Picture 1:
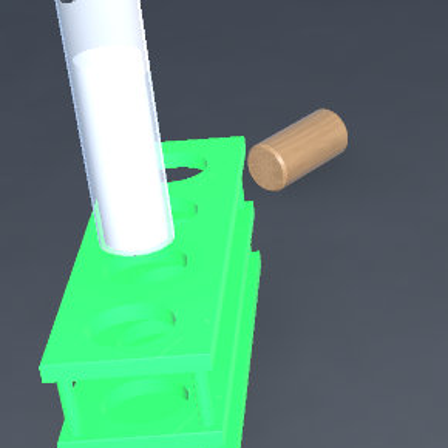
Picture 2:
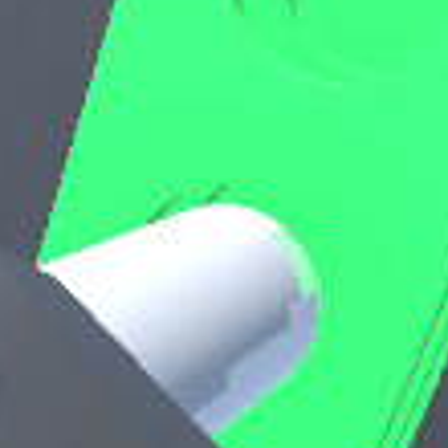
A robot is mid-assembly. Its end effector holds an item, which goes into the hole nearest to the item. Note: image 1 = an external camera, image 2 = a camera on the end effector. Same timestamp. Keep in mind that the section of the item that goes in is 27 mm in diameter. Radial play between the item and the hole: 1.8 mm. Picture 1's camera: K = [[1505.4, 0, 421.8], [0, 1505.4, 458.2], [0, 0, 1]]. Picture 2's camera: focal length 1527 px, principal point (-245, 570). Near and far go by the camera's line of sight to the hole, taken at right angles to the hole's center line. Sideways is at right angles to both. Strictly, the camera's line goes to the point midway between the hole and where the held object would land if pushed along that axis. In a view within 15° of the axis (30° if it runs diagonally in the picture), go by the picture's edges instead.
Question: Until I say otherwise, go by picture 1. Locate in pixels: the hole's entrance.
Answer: (145, 265)

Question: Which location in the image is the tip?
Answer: (137, 241)

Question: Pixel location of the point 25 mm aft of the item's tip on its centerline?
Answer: (126, 176)

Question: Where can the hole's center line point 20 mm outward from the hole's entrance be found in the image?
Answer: (136, 214)

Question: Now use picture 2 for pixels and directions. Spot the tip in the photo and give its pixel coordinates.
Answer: (219, 304)

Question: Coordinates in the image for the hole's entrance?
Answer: (228, 290)

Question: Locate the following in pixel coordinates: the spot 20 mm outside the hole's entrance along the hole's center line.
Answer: (187, 314)

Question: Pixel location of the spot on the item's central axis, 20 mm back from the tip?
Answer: (173, 331)

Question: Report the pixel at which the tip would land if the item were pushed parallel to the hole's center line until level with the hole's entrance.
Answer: (238, 293)

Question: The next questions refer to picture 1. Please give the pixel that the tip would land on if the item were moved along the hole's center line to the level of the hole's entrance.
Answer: (141, 265)
